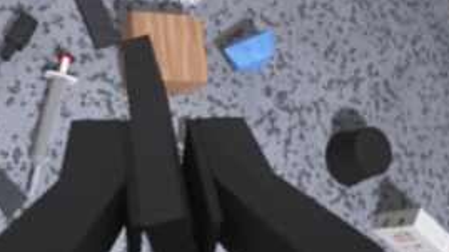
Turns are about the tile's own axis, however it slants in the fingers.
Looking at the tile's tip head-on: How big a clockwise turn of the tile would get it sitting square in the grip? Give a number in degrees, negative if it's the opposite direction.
-18
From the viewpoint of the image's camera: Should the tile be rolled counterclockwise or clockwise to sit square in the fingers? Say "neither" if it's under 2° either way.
Clockwise
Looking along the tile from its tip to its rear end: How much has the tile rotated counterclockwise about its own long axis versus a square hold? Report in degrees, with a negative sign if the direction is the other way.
-18
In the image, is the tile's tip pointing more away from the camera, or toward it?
Away
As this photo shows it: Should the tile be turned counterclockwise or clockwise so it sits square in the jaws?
Clockwise
